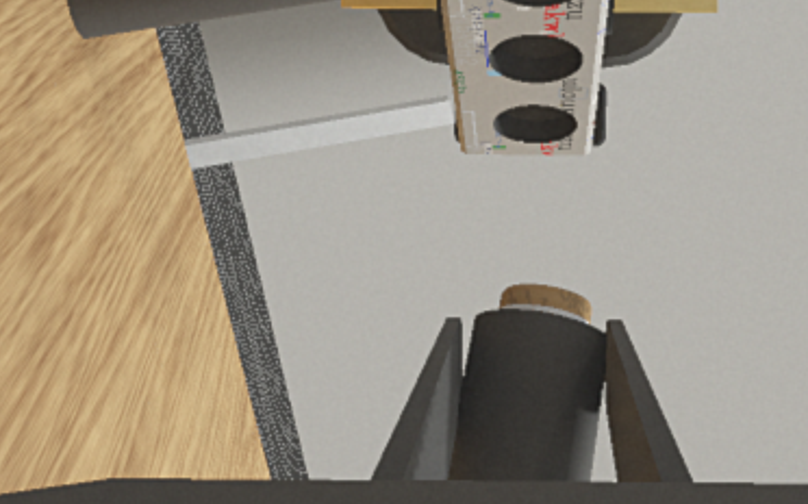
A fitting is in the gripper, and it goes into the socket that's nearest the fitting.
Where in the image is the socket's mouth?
[536, 59]

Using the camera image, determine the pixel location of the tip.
[547, 298]

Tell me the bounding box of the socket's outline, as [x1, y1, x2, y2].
[488, 34, 583, 83]

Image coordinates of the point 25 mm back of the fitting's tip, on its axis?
[522, 446]

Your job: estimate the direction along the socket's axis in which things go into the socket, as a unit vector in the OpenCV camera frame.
[0.00, -0.90, 0.43]

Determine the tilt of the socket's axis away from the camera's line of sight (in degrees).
59 deg

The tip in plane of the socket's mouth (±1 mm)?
No

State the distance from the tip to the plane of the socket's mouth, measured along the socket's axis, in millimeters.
46.7 mm

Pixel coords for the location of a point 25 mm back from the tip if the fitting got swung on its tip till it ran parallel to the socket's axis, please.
[546, 447]

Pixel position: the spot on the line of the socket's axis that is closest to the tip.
[533, 296]

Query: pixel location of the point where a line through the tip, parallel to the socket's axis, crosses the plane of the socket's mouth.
[548, 63]

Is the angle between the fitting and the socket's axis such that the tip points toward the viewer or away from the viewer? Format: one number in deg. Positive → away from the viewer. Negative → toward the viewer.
-1

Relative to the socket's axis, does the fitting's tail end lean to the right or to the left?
Left

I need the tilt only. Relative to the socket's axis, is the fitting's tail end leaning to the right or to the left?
Left

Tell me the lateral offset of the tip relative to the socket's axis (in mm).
2.7 mm
